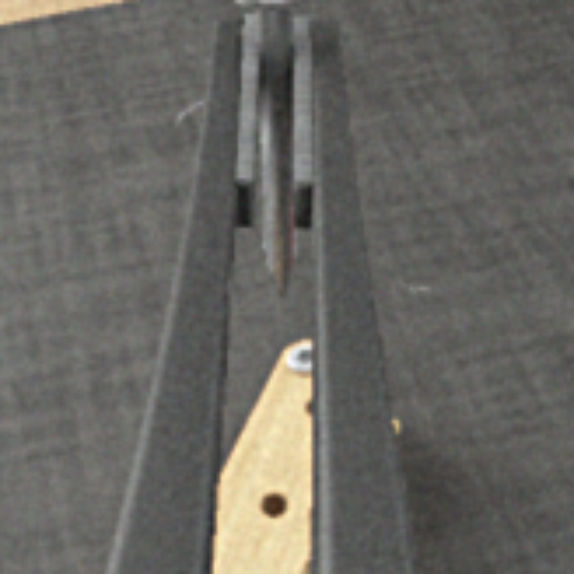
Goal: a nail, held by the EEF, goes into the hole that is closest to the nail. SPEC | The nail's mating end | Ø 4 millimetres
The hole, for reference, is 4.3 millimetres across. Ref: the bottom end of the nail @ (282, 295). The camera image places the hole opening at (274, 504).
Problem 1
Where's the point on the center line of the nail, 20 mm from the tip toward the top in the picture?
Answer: (279, 159)
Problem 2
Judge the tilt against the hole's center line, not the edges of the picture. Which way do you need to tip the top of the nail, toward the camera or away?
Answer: toward
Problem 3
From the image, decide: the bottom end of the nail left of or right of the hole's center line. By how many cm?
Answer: 0.2 cm right
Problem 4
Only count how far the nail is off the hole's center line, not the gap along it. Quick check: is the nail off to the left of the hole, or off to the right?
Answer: It's off to the right.
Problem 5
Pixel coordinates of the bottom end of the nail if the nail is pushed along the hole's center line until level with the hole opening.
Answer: (289, 484)
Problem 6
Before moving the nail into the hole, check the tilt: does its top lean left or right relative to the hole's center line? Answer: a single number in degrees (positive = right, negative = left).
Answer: 1
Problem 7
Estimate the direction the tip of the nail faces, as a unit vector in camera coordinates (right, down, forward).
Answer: [0.08, 0.87, 0.49]
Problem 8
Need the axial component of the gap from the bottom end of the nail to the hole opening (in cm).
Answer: 4.1
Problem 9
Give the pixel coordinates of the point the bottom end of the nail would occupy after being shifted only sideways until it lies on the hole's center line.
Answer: (265, 316)
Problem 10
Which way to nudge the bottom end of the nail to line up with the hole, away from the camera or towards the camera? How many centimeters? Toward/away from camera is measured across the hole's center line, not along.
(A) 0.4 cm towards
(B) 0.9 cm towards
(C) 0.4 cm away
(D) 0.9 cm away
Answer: A
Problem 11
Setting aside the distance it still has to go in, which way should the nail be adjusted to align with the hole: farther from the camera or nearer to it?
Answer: Nearer
